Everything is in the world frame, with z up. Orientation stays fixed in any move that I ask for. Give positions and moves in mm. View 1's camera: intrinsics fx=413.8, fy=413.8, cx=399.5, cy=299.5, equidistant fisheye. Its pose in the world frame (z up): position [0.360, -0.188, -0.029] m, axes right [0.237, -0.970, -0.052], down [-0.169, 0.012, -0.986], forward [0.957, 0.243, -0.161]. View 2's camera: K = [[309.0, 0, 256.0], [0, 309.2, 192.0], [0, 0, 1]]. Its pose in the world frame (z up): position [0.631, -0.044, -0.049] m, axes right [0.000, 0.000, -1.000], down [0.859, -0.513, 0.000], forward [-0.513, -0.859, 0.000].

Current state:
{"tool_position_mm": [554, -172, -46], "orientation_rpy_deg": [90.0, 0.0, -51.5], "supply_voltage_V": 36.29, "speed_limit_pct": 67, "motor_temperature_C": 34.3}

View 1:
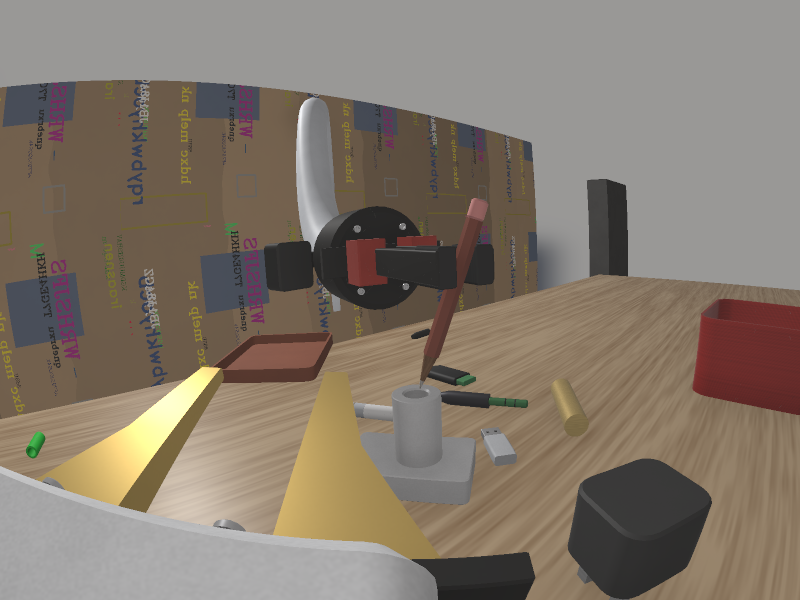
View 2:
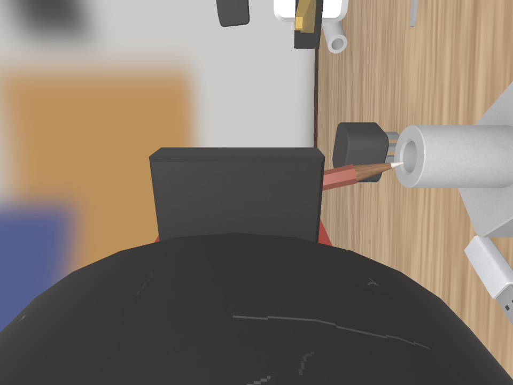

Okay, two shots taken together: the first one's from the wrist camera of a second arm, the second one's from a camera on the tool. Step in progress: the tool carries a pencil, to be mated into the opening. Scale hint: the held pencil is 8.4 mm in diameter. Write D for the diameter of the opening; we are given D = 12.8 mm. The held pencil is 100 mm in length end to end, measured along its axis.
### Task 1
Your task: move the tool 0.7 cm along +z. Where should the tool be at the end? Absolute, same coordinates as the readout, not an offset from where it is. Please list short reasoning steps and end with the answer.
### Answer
Now at [554, -172, -46]
Move by [0, 0, 7]
x: 554 + 0 = 554
y: -172 + 0 = -172
z: -46 + 7 = -39
So: [554, -172, -39]

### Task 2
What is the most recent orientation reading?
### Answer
[90.0, 0.0, -51.5]
